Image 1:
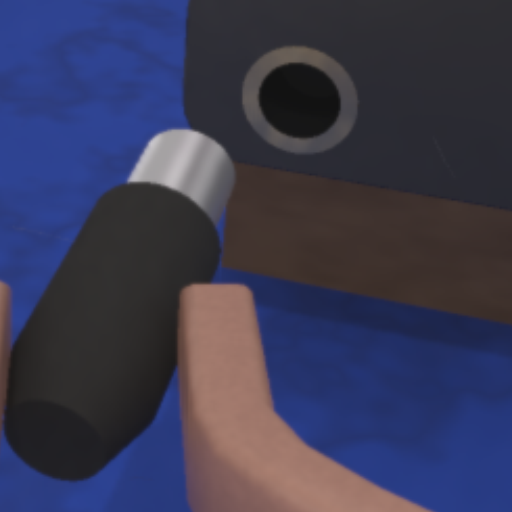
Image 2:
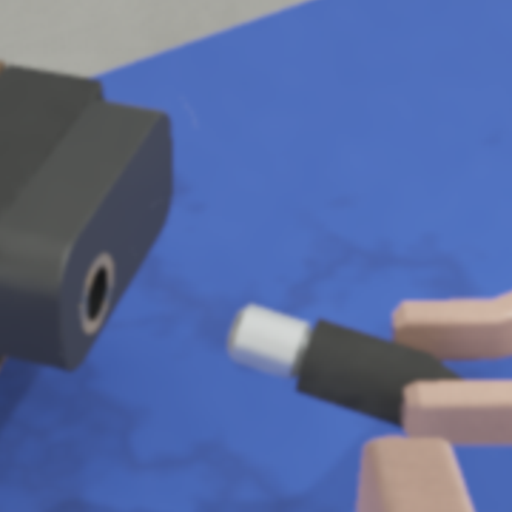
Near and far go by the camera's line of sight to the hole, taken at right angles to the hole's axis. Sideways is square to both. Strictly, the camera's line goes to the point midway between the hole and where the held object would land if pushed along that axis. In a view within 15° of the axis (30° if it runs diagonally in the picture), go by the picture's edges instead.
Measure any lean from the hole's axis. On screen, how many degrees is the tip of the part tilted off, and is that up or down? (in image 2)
6°, up

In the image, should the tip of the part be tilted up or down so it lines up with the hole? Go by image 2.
down

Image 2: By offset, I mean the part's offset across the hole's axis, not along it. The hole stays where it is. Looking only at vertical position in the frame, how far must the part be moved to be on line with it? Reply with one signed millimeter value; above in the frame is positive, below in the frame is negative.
+1.2 mm

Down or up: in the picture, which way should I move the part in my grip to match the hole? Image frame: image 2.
up

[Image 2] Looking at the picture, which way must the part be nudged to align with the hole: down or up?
Up

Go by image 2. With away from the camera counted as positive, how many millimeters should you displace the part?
8.2 mm

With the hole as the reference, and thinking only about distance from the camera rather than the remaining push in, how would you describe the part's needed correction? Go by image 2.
Further from the camera

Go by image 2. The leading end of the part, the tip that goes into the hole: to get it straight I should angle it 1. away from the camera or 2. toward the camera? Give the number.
1

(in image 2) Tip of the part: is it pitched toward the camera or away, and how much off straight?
Toward, 5°
